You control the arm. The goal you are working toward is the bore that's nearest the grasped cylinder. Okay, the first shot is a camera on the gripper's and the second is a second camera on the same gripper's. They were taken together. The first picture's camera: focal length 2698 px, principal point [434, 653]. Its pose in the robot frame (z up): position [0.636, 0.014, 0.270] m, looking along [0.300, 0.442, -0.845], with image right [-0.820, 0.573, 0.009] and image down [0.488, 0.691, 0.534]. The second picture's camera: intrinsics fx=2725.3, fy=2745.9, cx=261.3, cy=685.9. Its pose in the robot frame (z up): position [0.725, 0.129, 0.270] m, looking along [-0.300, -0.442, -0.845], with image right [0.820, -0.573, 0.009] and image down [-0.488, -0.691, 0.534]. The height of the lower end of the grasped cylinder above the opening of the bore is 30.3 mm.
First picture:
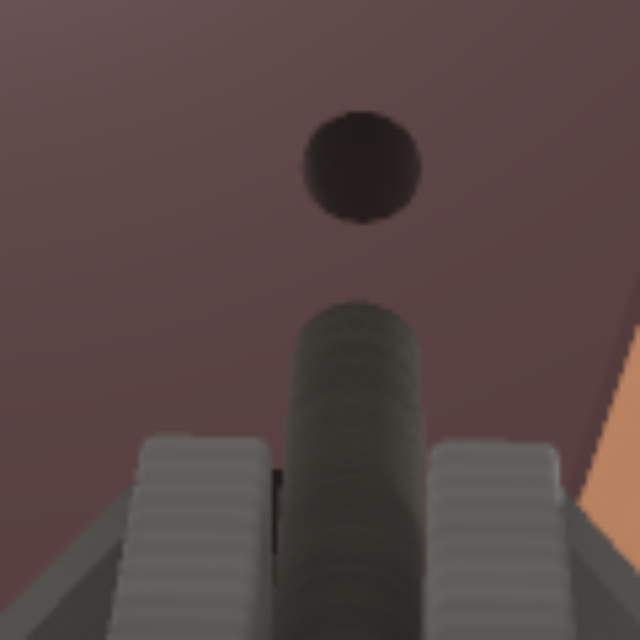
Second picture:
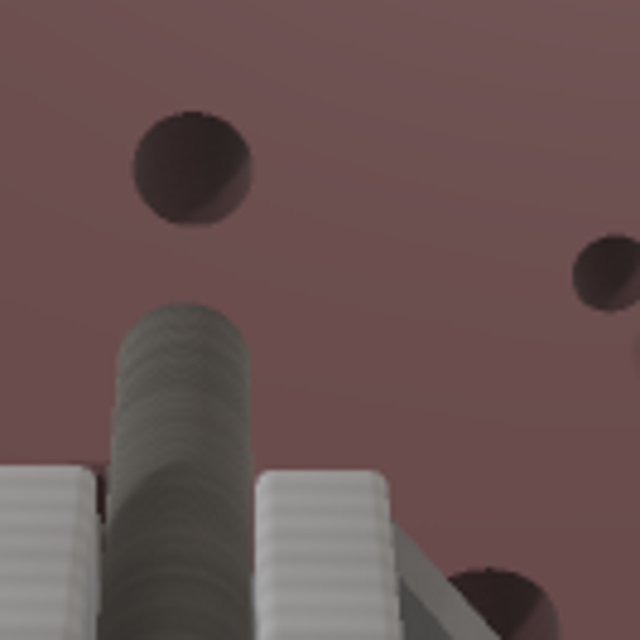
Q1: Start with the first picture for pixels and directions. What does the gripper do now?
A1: It's lined up and straight, so push it straight in.
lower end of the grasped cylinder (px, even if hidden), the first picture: [357, 355]
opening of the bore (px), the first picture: [361, 168]
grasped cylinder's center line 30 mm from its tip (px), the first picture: [348, 607]
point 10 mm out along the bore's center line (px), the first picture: [359, 224]
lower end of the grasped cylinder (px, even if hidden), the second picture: [184, 357]
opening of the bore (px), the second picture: [192, 169]
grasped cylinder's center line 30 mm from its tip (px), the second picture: [175, 612]
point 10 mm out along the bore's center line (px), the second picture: [191, 226]
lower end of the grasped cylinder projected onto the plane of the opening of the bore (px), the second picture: [190, 169]
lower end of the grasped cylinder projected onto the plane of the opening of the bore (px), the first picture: [363, 168]
